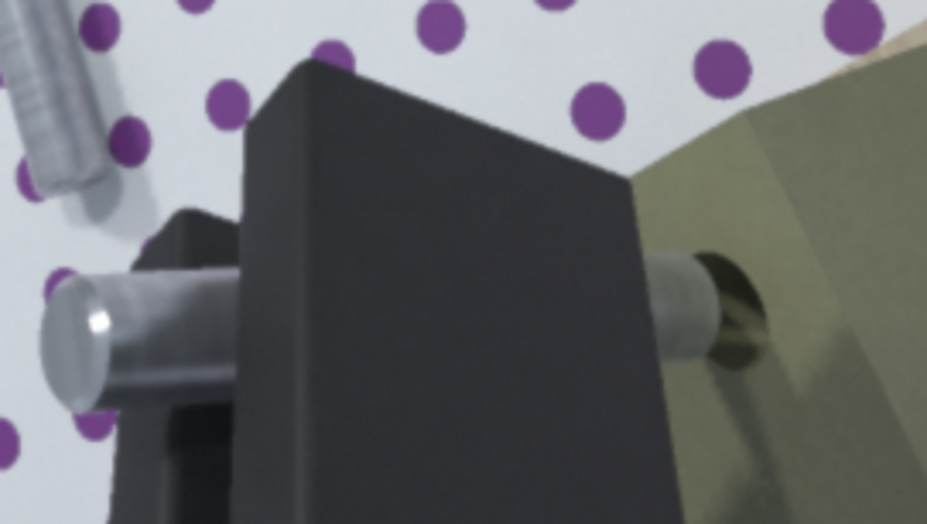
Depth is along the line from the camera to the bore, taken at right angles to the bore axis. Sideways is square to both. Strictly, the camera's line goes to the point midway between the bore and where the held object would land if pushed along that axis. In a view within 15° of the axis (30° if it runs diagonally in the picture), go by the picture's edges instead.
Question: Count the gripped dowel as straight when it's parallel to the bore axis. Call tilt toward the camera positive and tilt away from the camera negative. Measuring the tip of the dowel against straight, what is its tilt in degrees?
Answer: -8°

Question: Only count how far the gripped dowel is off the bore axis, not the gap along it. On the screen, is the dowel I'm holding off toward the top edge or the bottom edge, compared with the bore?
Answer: top

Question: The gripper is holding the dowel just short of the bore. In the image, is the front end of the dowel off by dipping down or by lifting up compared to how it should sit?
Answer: down

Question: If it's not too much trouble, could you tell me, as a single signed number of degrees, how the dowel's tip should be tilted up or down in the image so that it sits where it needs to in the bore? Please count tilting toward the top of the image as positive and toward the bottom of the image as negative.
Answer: +13°
